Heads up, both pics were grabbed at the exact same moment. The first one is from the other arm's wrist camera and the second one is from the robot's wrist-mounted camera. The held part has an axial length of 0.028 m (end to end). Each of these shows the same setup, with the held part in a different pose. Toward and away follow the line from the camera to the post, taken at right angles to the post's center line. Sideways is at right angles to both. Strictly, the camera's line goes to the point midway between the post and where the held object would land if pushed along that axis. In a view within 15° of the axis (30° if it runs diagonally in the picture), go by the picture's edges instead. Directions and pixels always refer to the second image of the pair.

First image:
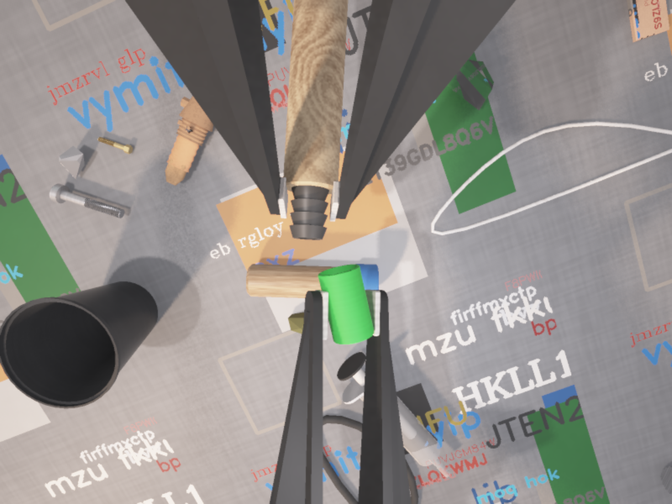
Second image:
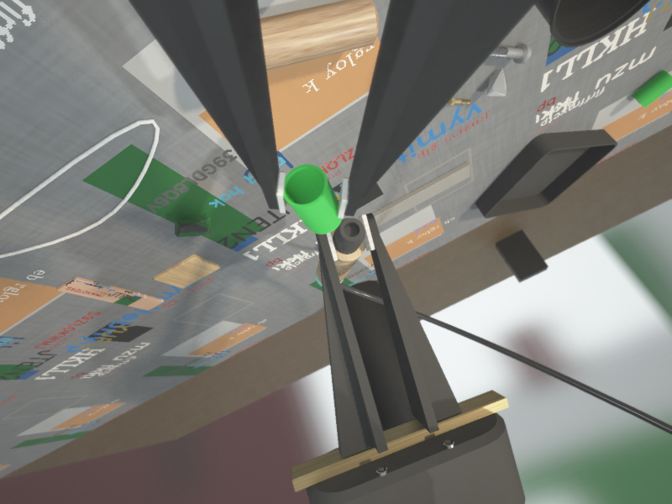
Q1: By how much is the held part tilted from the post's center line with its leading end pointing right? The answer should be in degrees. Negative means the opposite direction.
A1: 18

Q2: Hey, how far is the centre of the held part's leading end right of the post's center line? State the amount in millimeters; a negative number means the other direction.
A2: -14

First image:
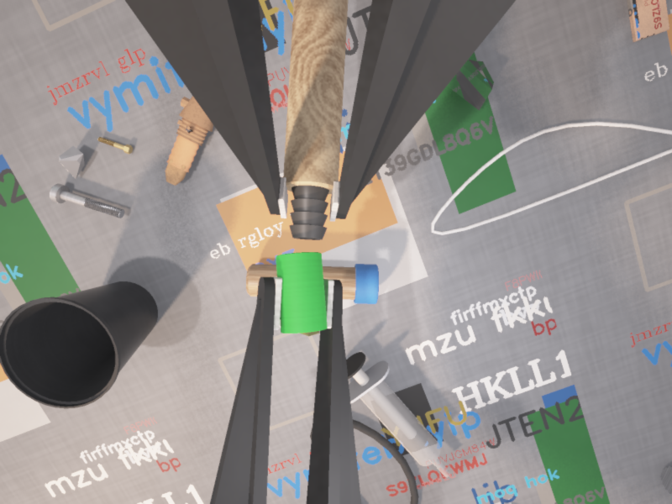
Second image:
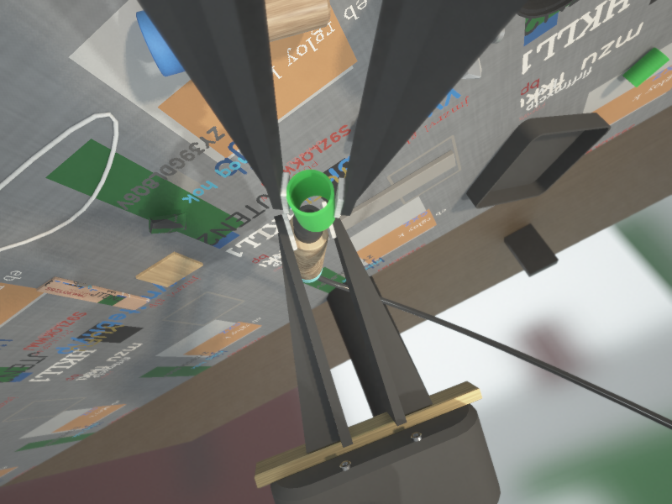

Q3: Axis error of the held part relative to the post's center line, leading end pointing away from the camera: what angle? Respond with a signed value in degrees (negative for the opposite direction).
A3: 6

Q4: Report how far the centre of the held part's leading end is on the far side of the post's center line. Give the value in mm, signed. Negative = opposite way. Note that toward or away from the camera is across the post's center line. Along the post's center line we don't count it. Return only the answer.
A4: 0

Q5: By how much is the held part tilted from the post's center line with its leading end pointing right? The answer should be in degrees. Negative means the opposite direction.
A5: 6

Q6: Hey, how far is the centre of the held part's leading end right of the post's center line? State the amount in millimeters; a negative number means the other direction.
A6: 3

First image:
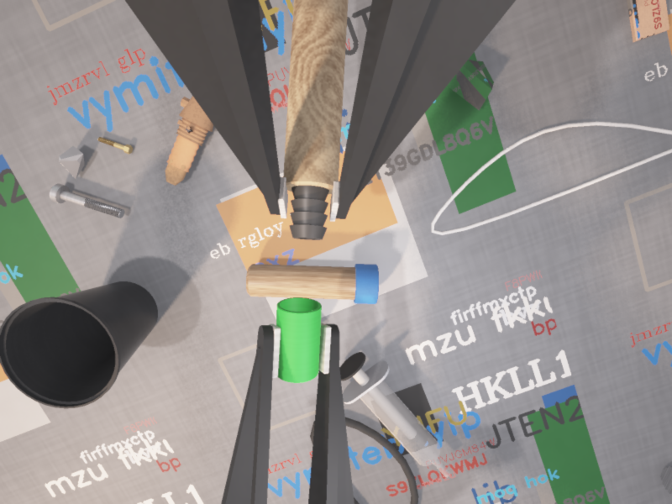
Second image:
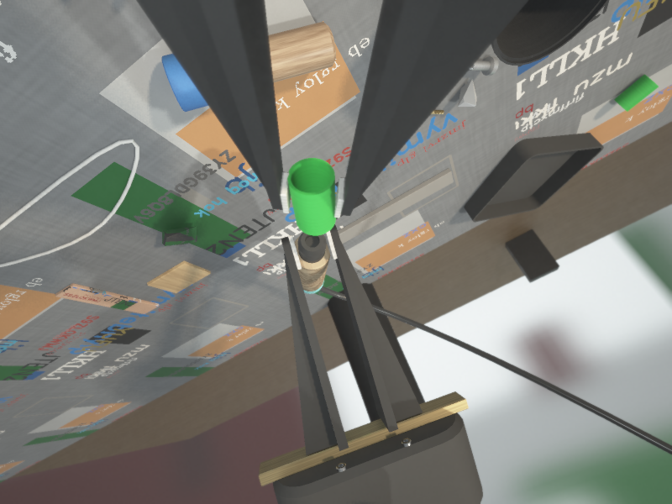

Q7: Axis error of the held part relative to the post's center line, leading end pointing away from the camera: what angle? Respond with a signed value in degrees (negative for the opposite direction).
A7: -13

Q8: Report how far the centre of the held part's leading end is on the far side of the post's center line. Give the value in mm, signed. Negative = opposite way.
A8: 2

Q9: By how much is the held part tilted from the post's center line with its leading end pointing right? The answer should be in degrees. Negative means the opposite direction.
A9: 6

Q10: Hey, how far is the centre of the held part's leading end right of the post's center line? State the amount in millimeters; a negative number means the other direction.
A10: 1

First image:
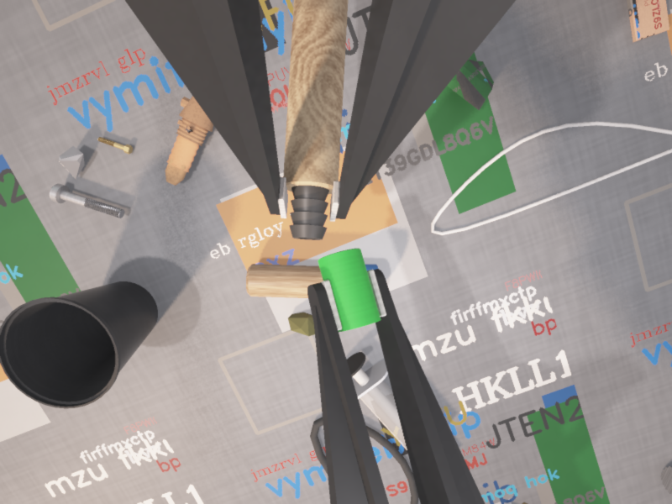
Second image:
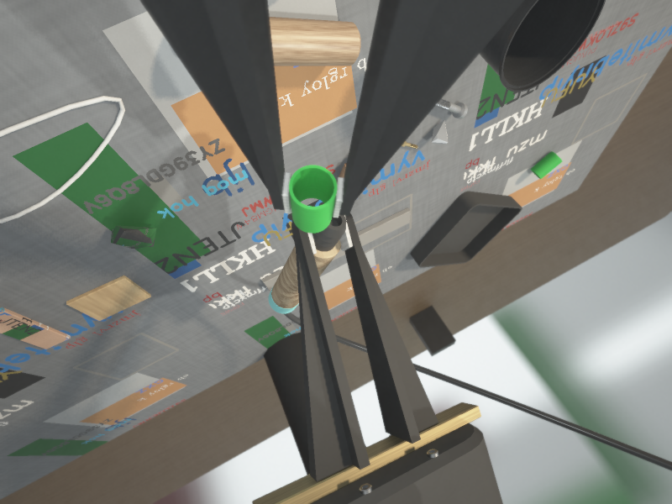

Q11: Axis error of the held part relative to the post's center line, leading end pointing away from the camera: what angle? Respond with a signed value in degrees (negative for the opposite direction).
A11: 18

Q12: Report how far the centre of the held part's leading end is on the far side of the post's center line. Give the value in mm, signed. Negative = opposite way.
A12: -8

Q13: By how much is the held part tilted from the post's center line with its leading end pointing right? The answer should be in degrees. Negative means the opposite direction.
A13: 8

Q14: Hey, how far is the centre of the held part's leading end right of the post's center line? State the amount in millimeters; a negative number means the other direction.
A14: -10

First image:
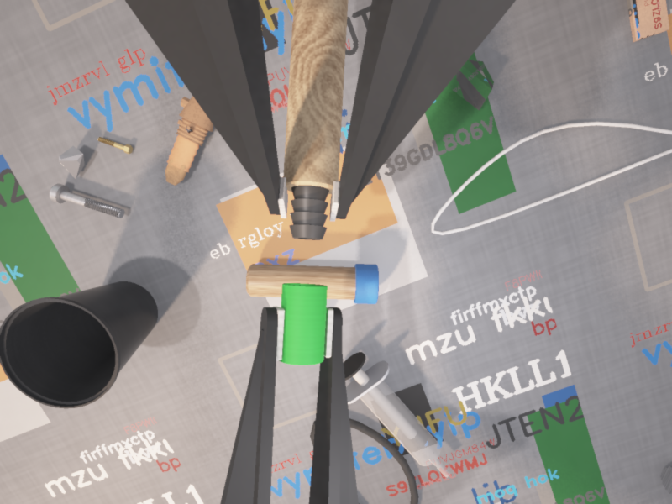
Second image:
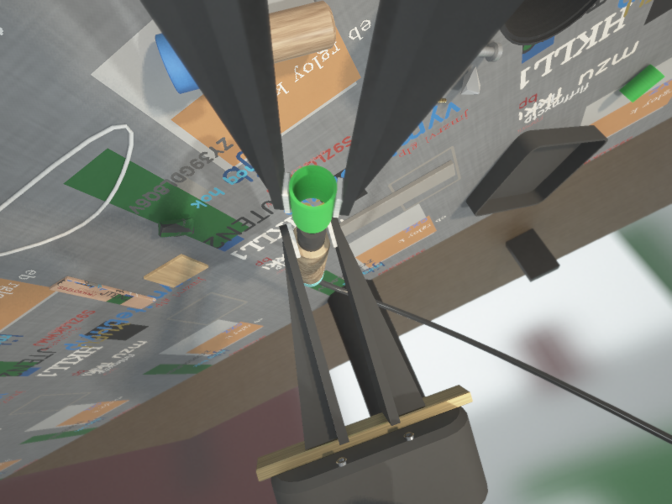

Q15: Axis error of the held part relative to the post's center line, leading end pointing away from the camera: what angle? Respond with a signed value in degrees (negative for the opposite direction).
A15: 0

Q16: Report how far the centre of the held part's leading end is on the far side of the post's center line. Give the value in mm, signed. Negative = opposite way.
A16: 0

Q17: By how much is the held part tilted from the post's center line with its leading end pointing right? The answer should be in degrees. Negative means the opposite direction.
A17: 0

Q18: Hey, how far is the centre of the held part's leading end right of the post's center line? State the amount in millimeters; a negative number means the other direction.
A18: 0
